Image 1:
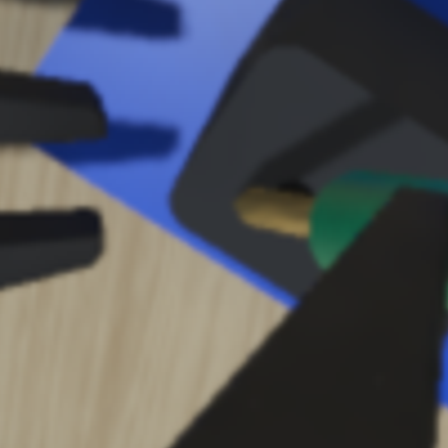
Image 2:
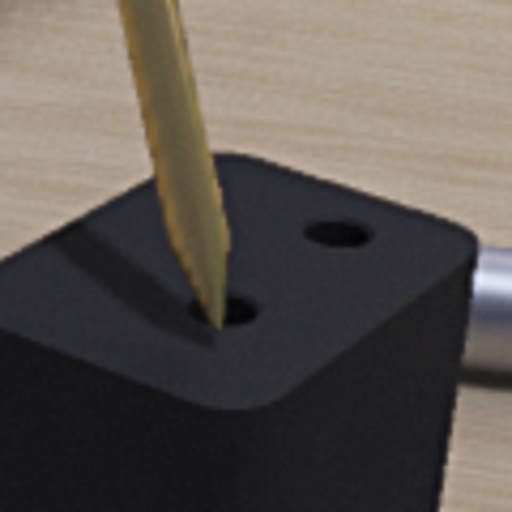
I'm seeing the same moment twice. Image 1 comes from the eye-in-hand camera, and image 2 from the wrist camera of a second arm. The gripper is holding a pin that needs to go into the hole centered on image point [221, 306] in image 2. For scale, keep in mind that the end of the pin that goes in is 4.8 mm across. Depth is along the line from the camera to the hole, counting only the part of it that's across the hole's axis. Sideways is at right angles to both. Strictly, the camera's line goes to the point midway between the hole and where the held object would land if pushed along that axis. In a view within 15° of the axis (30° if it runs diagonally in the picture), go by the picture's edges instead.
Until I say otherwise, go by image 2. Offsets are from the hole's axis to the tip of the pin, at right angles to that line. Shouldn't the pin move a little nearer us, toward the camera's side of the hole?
No

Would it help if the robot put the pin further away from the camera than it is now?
Yes

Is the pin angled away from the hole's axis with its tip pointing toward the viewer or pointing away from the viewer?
Toward

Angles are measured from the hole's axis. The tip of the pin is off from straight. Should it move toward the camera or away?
away

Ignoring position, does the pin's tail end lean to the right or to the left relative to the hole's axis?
Left

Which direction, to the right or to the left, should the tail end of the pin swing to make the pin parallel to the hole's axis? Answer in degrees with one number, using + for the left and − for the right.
-17

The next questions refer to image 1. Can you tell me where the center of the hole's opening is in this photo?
(292, 203)

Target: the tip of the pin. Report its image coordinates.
(235, 202)

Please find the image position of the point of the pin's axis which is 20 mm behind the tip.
(292, 213)

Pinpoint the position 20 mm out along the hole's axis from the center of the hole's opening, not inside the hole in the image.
(273, 261)

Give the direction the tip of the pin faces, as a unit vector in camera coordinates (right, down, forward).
[-0.48, 0.03, 0.87]

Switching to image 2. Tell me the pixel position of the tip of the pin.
(217, 329)

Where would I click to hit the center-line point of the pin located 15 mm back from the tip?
(178, 145)

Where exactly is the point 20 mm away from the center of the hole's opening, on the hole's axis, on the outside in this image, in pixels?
(241, 80)

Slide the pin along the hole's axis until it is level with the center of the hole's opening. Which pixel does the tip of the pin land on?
(216, 349)

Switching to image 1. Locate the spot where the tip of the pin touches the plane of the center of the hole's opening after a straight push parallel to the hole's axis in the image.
(237, 197)

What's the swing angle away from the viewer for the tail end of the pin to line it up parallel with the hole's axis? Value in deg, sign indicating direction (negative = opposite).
26

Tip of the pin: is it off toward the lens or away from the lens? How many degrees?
Away from the lens, 26°
